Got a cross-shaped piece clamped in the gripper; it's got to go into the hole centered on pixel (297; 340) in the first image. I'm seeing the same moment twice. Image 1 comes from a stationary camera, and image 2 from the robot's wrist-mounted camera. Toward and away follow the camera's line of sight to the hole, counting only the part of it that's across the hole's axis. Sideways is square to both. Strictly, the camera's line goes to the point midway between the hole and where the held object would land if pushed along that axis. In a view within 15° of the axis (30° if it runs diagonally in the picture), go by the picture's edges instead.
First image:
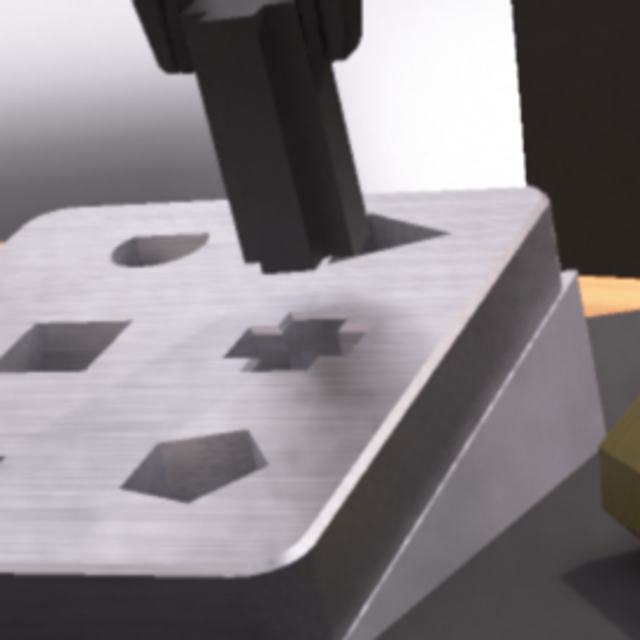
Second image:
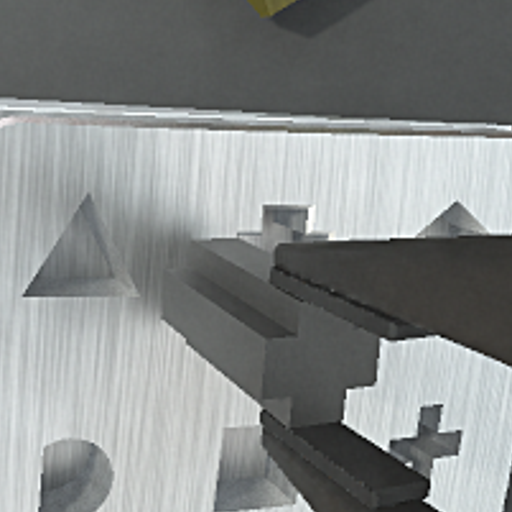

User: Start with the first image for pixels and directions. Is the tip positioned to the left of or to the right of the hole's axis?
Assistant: right
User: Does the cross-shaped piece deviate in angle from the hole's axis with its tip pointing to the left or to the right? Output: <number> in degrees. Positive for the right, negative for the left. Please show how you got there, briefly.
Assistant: Tip at (307, 248)
30 mm back along its center line: (256, 36)
If it were straight, that would be at (260, 36)
The difference has a component of 4.7 px to the left
At about 7.68 px/mm, that's 4.7 / 7.68 = 0.6 mm
Its back end leans asin(0.6 / 30) = 1° that way, so its tip points to the right
Answer: 1
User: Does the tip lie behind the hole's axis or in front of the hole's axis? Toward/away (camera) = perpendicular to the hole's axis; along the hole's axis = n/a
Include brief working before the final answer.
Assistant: The first image: tip at (307, 248), hole at (297, 340)
The second image: tip at (212, 290), hole at (284, 260)
Let g be the gap along the axis, d the offset away from the first image's camera, and s the offset to the right in the first image
s ≈ 4.0 mm
In the first image it looks 11.9 mm out along the axis: 0.92 g + 0.39 d = 11.9
In the second image it looks -8.1 mm out along the axis: 0.5 g - 0.58 d - 0.65 s = -8.1
Solving: g = 6.5 mm, d = 15.1 mm
Answer: behind
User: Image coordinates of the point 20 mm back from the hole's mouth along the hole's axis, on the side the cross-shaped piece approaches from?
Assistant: (265, 199)
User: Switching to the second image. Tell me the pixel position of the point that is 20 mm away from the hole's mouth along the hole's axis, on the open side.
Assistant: (346, 288)
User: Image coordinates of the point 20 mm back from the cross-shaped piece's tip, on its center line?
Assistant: (269, 328)
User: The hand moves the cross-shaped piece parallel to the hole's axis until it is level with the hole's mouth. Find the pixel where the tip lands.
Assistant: (196, 281)
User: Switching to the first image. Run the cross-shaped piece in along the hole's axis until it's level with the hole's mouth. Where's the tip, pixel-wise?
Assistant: (317, 292)
